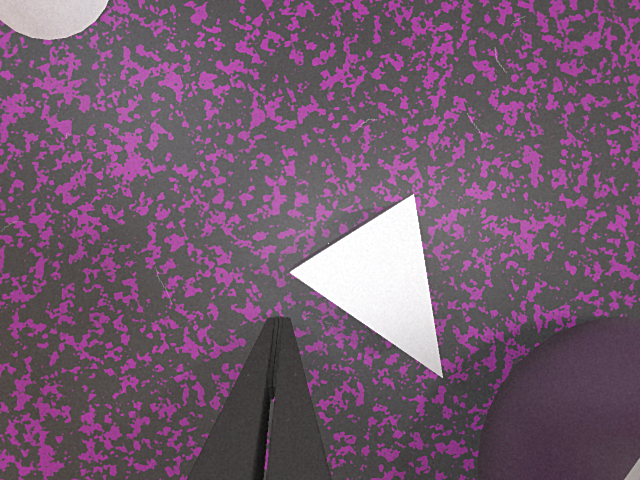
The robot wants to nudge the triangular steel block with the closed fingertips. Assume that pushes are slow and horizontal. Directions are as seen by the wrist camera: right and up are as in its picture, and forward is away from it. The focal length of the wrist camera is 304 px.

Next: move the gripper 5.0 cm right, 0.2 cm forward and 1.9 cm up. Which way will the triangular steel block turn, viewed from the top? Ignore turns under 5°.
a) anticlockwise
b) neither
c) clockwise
a

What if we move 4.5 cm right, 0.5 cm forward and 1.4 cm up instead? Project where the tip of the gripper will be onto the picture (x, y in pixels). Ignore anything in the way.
[374, 292]
